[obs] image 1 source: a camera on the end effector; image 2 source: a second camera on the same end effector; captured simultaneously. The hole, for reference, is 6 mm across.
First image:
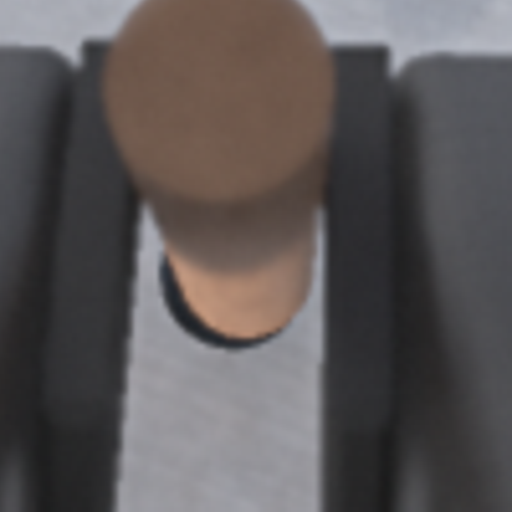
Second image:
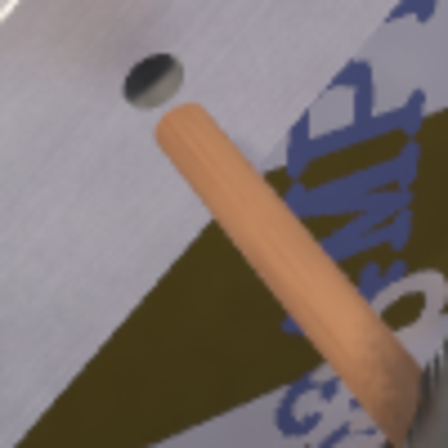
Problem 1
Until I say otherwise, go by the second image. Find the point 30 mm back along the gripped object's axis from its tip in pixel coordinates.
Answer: (364, 352)
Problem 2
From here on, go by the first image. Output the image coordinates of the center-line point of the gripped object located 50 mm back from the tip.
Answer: (226, 130)
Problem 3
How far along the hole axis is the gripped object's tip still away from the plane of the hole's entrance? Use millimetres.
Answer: 6.4 mm
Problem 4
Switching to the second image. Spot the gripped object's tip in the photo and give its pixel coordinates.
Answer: (181, 127)
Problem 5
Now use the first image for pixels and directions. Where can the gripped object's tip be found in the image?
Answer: (247, 267)
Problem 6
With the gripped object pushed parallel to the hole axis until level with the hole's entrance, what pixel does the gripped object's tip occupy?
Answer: (249, 278)
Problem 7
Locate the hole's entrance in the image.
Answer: (233, 272)
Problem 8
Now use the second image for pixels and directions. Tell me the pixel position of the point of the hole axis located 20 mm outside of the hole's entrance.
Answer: (262, 214)
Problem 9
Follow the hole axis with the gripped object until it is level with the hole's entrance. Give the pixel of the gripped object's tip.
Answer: (149, 87)
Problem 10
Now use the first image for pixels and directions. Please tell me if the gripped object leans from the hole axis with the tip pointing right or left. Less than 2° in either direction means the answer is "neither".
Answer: neither
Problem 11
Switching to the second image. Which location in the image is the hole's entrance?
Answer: (154, 81)
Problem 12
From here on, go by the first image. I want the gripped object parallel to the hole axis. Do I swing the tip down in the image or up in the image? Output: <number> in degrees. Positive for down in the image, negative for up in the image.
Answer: 0
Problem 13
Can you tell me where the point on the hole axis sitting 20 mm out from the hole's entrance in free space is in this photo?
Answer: (225, 233)
